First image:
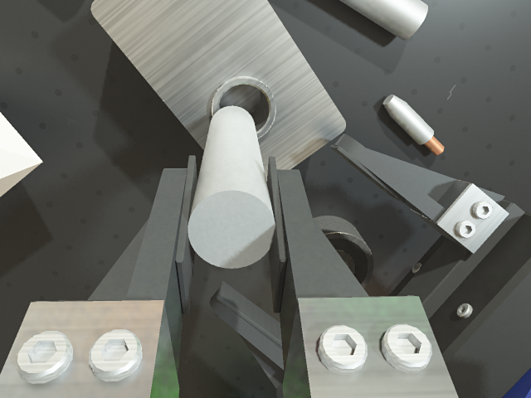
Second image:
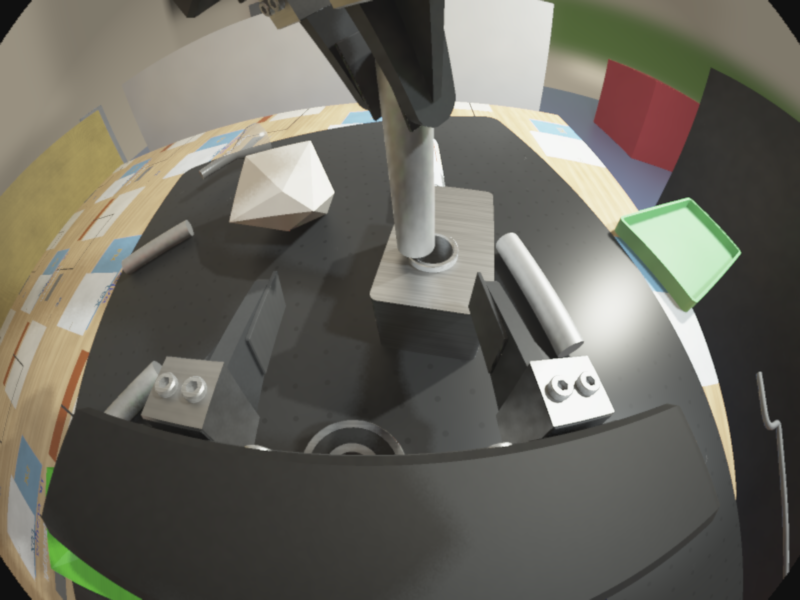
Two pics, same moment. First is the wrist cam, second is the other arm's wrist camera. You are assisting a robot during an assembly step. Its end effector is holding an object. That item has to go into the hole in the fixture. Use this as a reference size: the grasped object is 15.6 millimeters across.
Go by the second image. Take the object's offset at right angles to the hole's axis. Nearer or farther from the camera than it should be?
nearer
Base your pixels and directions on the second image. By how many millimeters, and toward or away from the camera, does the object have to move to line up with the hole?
1.0 mm away from the camera.
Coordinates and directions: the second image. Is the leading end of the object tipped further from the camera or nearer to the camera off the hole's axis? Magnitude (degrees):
nearer, 1 degree
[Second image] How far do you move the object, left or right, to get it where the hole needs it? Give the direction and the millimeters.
7.0 mm right
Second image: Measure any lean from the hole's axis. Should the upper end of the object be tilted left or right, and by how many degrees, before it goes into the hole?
Right, 2 degrees
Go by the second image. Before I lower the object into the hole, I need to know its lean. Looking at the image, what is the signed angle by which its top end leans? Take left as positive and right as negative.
2°
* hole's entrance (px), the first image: (244, 110)
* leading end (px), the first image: (232, 128)
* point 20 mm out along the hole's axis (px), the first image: (247, 122)
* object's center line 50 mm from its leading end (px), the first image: (232, 177)
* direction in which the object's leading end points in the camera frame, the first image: [-0.07, -0.39, 0.92]
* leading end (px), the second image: (415, 244)
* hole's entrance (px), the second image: (432, 247)
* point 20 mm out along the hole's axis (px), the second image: (433, 210)
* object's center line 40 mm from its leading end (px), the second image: (410, 157)
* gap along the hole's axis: 2.5 mm
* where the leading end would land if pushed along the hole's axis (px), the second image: (415, 249)
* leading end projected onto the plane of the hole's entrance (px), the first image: (232, 126)
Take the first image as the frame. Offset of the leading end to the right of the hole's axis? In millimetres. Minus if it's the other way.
-4.3
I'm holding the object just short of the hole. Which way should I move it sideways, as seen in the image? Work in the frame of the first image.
Right.
